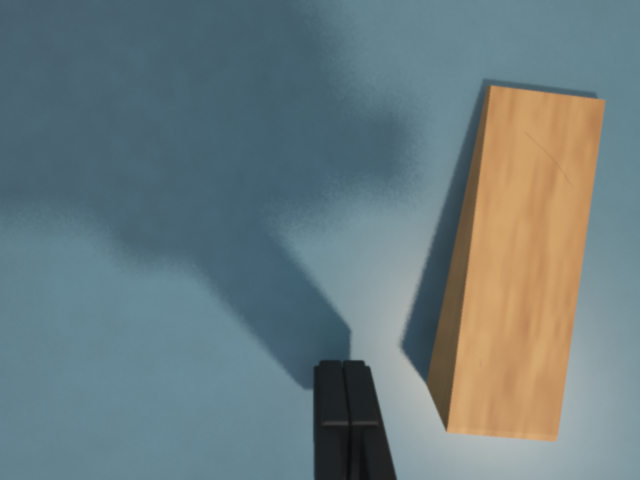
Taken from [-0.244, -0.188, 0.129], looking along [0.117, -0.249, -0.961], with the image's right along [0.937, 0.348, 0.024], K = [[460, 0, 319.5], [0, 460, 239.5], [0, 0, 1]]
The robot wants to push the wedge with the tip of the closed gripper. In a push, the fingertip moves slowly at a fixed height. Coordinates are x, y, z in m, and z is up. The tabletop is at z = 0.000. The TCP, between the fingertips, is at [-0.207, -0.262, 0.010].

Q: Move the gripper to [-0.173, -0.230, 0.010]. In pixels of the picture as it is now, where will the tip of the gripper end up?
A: [489, 336]

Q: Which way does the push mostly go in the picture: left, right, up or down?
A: right

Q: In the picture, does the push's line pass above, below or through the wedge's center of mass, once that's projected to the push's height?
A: Below it

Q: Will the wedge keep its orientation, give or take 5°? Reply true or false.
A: false

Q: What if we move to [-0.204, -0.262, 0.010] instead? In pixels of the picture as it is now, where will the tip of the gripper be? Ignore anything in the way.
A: [349, 396]

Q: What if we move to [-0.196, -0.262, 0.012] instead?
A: [375, 407]
